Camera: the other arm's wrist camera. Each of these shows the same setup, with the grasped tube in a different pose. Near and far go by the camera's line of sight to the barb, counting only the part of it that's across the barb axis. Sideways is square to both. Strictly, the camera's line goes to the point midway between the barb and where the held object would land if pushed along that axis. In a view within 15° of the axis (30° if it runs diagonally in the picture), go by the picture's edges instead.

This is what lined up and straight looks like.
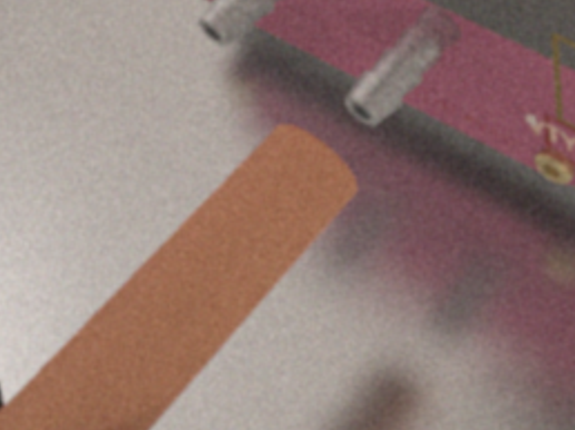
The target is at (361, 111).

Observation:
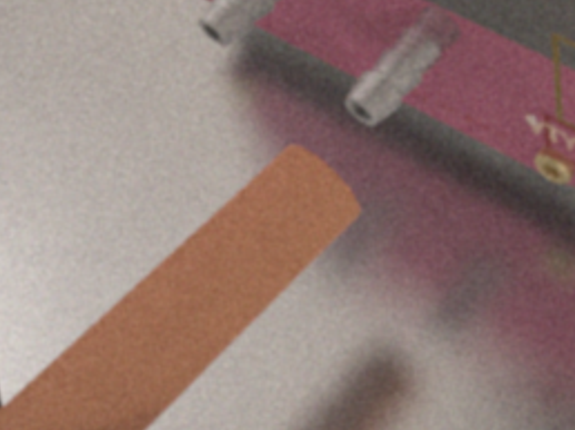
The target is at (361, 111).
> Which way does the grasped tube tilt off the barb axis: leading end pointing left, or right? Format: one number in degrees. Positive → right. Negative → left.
4
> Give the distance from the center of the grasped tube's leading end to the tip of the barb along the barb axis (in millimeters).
7.3

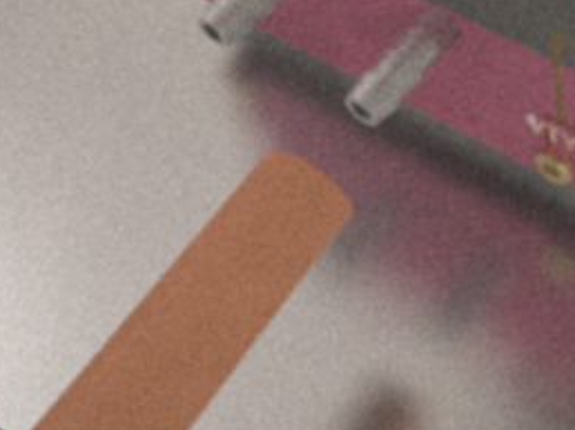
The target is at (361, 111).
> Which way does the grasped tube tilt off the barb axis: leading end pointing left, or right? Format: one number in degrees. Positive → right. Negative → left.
-4
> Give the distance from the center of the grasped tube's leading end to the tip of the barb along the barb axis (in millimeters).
10.3

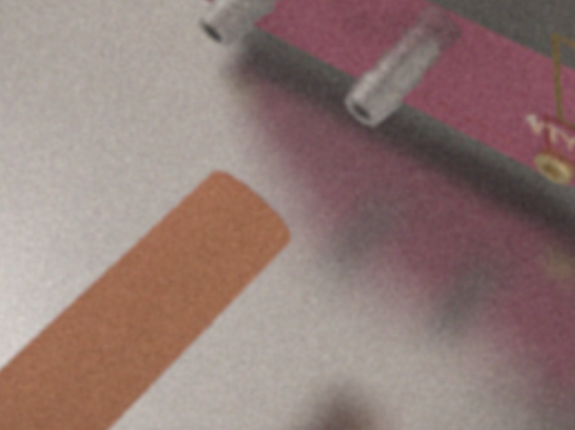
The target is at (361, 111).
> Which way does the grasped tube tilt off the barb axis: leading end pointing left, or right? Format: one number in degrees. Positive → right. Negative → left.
3
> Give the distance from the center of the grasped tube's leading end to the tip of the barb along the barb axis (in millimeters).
15.2

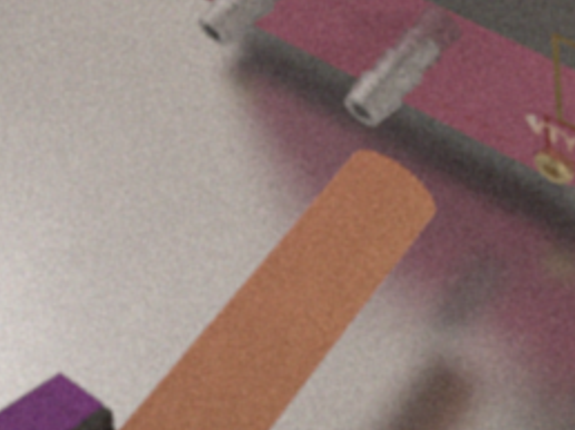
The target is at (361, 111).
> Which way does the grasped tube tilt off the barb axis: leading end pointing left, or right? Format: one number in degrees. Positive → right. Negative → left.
-1
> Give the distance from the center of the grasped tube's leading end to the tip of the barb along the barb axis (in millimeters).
4.0

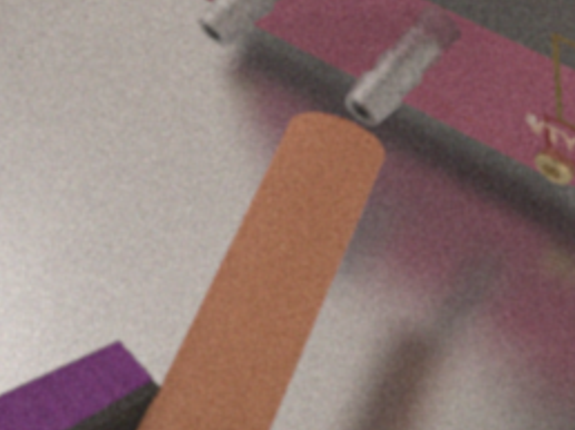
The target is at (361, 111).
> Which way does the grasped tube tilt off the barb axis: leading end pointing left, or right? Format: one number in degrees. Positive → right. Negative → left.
-17
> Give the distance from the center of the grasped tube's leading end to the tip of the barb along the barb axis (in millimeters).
3.2

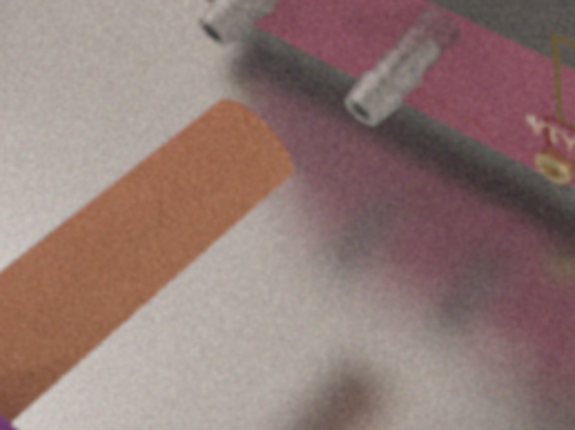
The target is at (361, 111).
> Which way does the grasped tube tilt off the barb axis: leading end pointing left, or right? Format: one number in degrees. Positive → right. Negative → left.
6
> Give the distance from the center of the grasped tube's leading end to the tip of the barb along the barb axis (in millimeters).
9.6

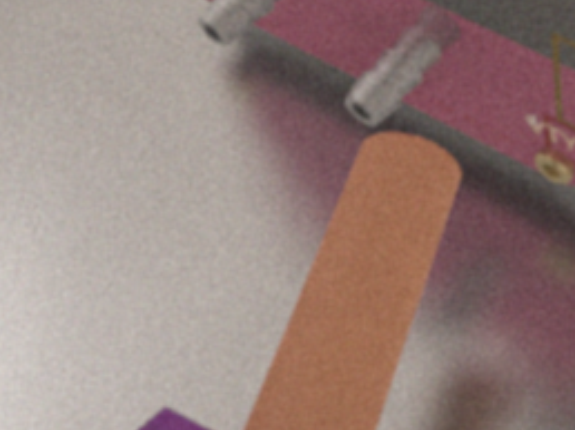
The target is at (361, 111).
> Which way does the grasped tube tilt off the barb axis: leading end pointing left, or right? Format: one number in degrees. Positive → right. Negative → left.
-17
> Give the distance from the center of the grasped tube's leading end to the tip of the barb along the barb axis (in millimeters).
2.5
